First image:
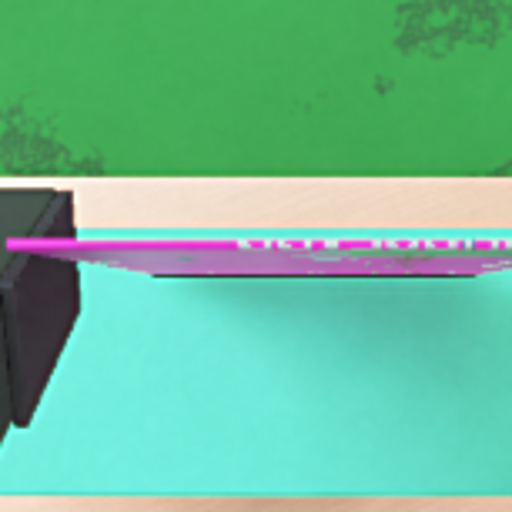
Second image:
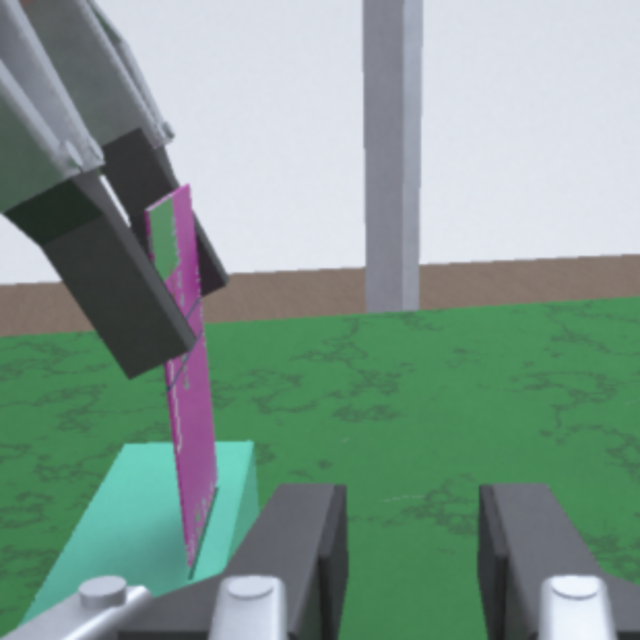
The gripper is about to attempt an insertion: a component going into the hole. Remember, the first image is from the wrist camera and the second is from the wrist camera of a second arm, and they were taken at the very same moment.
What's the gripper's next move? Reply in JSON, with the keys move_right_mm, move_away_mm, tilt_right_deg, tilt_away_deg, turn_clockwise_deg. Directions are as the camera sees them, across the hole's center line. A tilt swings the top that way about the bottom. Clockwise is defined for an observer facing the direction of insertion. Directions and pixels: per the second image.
{"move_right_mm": -0.2, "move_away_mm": 0.0, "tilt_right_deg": 0, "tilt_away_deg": 0, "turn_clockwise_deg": 0}
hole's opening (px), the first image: (314,273)
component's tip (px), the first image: (314,271)
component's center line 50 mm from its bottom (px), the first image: (314,259)
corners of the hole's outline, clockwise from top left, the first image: (157,269), (470,269), (470,277), (157,276)
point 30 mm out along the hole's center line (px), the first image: (315,268)
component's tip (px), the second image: (204,518)
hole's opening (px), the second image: (205,528)
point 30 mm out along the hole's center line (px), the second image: (193,429)
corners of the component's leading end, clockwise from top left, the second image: (214,480), (217,479), (192,565), (188,565)
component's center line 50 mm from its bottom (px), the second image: (186,344)
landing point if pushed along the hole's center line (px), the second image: (205,528)
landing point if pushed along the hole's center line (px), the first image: (314,272)
